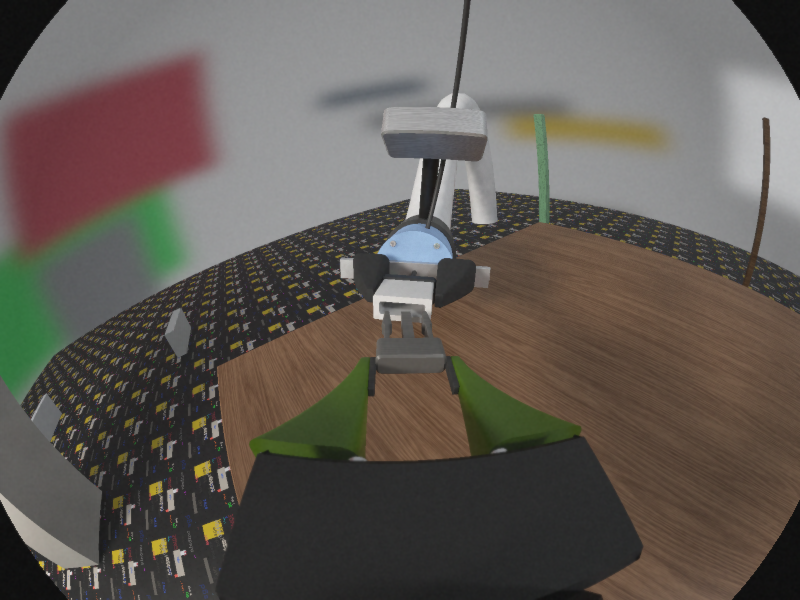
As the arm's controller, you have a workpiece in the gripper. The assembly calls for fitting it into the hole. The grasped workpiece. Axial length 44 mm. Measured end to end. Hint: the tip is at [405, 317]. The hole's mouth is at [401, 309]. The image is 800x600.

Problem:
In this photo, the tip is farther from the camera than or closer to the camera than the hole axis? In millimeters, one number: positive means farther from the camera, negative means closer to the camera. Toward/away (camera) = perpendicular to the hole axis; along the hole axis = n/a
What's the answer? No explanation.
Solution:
+0.4
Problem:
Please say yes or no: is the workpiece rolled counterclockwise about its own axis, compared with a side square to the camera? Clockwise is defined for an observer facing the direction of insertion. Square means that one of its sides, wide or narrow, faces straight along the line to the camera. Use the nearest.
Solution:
no
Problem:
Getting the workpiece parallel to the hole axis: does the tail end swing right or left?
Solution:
left
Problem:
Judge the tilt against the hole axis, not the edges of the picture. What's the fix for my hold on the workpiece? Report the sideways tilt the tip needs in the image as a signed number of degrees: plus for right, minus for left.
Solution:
10.8°
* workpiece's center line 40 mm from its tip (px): [410, 360]
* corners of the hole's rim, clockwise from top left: [379, 301], [425, 304], [424, 317], [379, 313]
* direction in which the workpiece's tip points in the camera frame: [-0.04, -0.41, 0.91]
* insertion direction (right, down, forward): [0.15, -0.38, 0.91]
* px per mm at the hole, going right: 1.7
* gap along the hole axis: 6.9 mm
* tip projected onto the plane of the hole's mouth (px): [407, 311]
